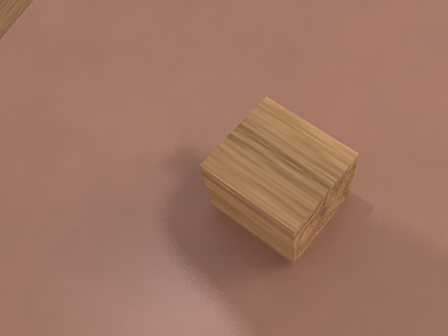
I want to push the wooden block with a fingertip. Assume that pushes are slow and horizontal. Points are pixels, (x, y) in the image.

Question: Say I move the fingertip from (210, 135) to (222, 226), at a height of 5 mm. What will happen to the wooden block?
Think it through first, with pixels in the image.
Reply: In the image, it goes mostly down.
The center of mass is at (280, 181). Projected to the push's height, it's at (281, 195).
The push's line passes left of the center of mass.
Pushing down, left of the center of mass, turns it counterclockwise.
Answer: It slides, and turns counterclockwise by about 35° (seen from above).
